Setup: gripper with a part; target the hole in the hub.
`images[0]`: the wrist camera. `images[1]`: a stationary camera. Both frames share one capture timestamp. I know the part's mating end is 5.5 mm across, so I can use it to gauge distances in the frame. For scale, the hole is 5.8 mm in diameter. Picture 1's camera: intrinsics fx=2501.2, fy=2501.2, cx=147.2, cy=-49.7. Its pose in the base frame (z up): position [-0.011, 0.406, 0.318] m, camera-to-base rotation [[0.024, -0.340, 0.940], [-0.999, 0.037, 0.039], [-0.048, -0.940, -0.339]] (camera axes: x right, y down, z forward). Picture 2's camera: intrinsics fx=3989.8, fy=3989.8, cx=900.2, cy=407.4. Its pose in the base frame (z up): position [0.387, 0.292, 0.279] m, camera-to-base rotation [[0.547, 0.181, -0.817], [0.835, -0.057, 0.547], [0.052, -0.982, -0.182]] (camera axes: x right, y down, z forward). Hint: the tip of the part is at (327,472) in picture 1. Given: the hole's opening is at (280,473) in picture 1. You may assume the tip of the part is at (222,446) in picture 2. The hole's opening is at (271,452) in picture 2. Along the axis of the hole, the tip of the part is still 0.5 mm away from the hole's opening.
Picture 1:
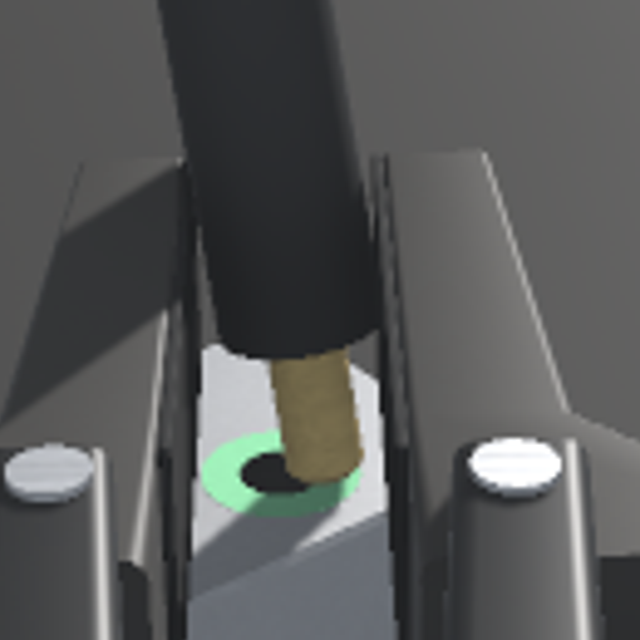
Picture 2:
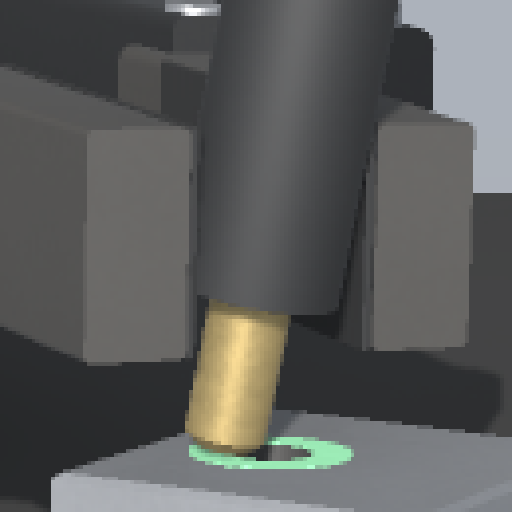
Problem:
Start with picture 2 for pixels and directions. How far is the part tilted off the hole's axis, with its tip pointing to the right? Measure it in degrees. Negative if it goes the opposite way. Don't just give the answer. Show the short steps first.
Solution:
Tip at (222,446)
20 mm back along its center line: (278,162)
If it were straight, that would be at (229,154)
The difference has a component of 49.5 px to the right
At about 15.09 px/mm, that's 49.5 / 15.09 = 3.3 mm
Its top leans asin(3.3 / 20) = 9° that way, so its tip points to the left
Final answer: -9

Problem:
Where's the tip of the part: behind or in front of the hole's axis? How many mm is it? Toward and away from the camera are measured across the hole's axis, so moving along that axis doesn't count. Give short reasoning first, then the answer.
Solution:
Picture 2: tip at (222,446), hole at (271,452)
Picture 1: tip at (327,472), hole at (280,473)
Let g be the gap along the axis, d the offset away from picture 2's camera, and s the offset to the right in picture 2
s ≈ -3.3 mm
In picture 2 it looks 0.4 mm out along the axis: 0.98 g + 0.2 d = 0.4
In picture 1 it looks 0.0 mm out along the axis: 0.85 g - 0.48 d + 0.21 s = 0.0
Solving: g = 0.5 mm, d = -0.5 mm
Final answer: 0.5 mm in front

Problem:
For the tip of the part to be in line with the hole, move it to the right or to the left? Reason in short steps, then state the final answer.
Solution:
Tip at (222,446), hole at (271,452)
Gap along the axis ≈ 0.5 mm
Pushed straight in, it lands at (222,453)
Its miss has a component of 48.4 px to the left
Scale that way ≈ 14.84 px/mm
Offset = 48.4 / 14.84 = 3.3 mm
Final answer: right

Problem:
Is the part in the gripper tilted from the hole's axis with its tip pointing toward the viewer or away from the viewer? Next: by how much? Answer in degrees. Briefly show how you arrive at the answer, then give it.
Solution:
If it were straight, the part would be seen about 79° from end-on
It's seen about 76° from end-on
Its top leans 79 - 76 = 3° toward the viewer, so its tip points away from the viewer
Final answer: 3 degrees away
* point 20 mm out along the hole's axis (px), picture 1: (271,213)
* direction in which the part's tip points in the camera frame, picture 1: [0.17, 0.96, 0.22]
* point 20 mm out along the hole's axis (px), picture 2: (278,162)
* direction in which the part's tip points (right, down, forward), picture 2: [-0.22, 0.95, 0.20]
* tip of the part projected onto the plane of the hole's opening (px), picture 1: (327,478)

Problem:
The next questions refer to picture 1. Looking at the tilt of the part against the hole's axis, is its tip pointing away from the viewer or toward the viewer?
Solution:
toward
